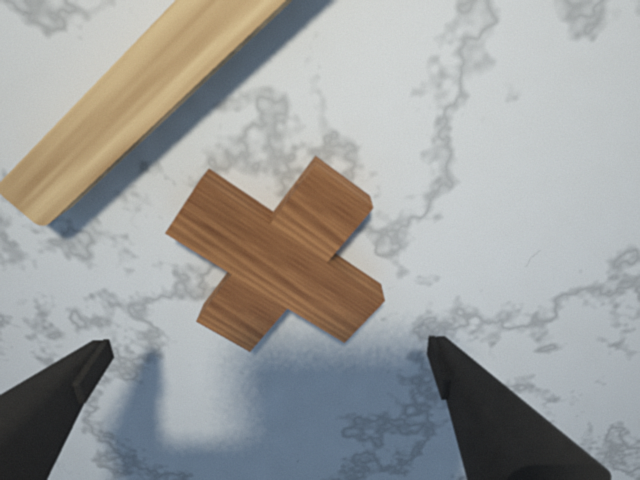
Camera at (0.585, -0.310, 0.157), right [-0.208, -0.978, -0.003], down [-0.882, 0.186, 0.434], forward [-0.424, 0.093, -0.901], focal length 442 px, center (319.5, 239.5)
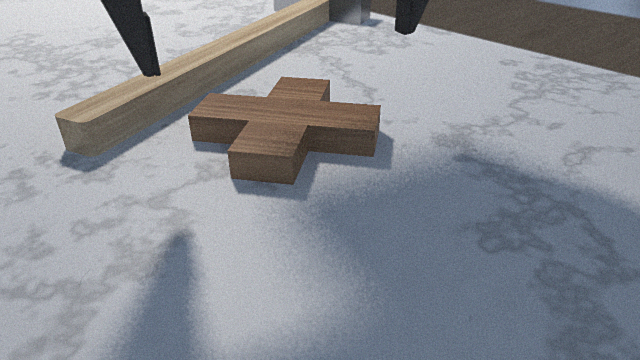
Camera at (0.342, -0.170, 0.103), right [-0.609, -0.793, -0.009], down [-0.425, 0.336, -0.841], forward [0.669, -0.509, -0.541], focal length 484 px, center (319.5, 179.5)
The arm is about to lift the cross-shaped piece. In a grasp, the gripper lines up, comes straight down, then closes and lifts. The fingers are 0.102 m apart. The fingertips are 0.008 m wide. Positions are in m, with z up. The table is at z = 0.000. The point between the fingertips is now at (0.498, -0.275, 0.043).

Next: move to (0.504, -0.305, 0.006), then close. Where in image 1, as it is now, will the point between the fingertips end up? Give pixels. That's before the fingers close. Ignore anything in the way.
(352, 259)

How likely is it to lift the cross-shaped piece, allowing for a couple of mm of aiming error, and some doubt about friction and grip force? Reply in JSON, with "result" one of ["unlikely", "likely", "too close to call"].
{"result": "unlikely"}

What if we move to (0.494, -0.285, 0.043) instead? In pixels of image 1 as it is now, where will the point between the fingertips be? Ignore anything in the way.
(302, 351)

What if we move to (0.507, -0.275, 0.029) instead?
(267, 298)
